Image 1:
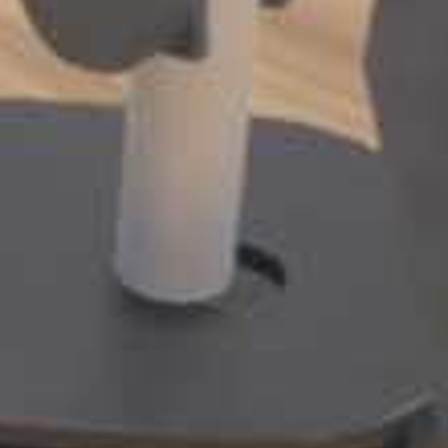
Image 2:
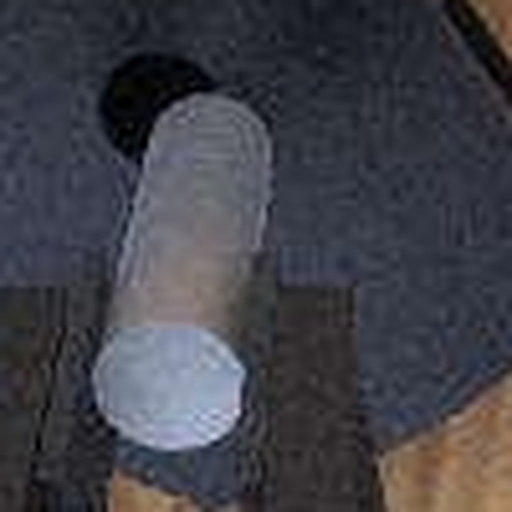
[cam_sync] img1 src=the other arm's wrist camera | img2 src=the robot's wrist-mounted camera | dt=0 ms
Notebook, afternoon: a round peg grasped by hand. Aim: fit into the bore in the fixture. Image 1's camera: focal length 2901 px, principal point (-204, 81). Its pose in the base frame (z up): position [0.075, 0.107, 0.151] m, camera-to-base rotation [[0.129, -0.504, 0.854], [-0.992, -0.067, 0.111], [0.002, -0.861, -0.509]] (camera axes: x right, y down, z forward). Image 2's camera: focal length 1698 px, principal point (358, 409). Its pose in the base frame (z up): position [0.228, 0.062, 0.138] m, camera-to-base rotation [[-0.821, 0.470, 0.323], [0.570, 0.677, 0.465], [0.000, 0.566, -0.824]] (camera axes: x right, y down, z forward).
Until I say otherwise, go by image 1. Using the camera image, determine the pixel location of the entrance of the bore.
(226, 273)

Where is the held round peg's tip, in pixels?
(174, 269)

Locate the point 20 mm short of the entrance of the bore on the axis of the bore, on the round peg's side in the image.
(247, 58)

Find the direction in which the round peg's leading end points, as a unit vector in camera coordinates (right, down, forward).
[-0.01, 0.86, 0.51]

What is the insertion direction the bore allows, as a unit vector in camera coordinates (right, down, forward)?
[0.00, 0.86, 0.51]

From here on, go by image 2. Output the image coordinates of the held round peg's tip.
(211, 150)

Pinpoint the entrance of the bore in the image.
(161, 112)

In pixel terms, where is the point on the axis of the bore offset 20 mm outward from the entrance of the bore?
(132, 241)

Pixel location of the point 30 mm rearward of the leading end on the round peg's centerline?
(173, 366)

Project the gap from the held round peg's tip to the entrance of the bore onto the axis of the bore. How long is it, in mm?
1.1 mm

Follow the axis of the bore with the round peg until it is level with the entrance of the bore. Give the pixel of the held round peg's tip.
(212, 144)

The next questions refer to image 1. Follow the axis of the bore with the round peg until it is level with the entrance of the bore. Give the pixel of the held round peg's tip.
(173, 280)

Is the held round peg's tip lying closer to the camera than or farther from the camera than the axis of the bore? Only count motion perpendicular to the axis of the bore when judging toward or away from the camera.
closer

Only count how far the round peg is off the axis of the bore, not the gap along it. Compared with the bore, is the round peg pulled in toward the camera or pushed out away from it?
Pulled in

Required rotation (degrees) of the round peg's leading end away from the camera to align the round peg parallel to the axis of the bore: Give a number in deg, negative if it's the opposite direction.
0.3
